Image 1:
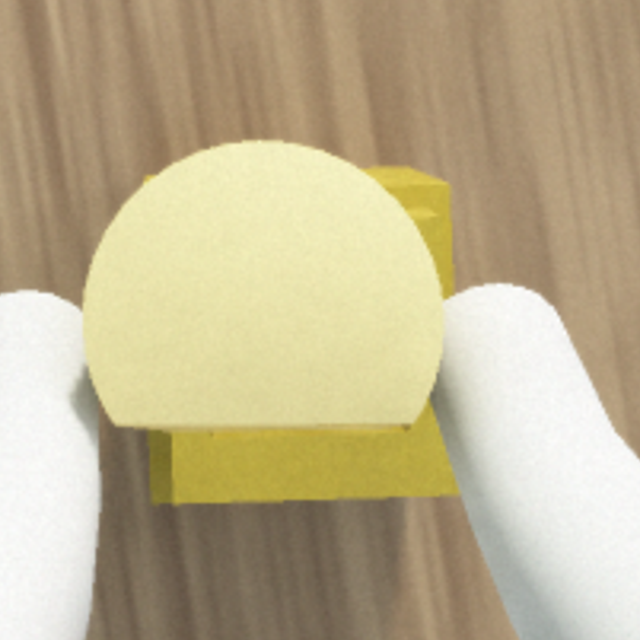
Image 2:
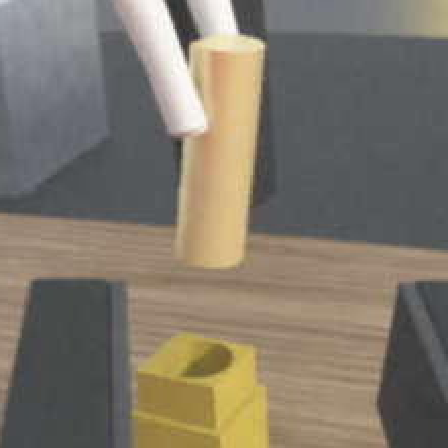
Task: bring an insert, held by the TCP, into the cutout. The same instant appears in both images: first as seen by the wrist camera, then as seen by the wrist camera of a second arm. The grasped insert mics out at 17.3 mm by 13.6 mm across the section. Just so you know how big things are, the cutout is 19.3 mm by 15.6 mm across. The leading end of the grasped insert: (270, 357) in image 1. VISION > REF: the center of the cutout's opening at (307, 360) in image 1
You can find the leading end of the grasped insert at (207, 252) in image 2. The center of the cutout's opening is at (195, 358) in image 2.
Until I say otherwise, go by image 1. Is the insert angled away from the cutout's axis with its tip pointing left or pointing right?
Right
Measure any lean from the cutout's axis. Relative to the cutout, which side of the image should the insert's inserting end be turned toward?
Left
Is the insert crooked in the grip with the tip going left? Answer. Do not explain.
No
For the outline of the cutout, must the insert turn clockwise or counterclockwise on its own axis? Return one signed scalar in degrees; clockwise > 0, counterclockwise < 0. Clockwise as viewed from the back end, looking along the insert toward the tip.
-1.3
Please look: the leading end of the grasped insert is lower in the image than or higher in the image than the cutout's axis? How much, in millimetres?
3.4 mm higher
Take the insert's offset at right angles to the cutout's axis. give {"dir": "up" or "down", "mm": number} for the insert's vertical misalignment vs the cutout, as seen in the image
{"dir": "up", "mm": 3.4}
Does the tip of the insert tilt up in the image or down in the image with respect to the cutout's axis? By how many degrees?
8.3 degrees down
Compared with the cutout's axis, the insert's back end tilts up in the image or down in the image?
Up
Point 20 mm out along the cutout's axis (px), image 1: (321, 392)
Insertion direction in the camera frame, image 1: [0.03, 0.01, 1.00]
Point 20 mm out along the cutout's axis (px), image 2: (190, 286)
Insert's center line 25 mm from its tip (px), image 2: (216, 154)
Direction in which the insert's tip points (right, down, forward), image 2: [-0.04, 0.87, 0.50]
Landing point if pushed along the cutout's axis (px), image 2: (214, 354)
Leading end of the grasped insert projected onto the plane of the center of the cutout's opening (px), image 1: (257, 317)
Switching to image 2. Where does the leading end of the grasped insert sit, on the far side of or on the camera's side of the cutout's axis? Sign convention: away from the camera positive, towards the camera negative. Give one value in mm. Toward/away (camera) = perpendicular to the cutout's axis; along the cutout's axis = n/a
+1.5
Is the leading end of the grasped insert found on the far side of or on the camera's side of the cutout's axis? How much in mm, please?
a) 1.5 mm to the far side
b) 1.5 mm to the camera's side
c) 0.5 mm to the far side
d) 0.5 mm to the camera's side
a
